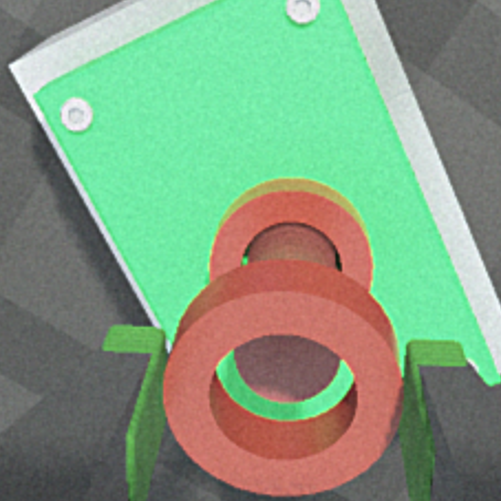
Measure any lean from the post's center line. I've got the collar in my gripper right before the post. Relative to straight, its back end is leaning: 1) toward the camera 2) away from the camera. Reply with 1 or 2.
2
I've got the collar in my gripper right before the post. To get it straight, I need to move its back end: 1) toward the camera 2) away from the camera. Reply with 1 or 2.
1
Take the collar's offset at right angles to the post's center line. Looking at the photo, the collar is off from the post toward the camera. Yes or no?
Yes
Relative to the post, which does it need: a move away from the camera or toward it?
away
